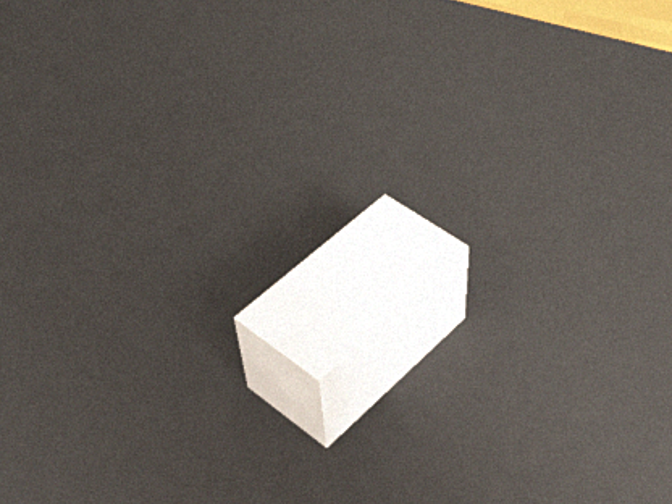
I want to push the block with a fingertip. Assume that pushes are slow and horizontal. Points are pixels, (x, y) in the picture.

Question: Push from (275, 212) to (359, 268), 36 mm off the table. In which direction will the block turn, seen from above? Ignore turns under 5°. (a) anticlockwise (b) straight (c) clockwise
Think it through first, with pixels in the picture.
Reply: In the picture, it goes mostly right.
The center of mass is at (356, 317). Projected to the push's height, it's at (355, 292).
The push's line passes above the center of mass.
Pushing right, above the center of mass, turns it clockwise.
Answer: c
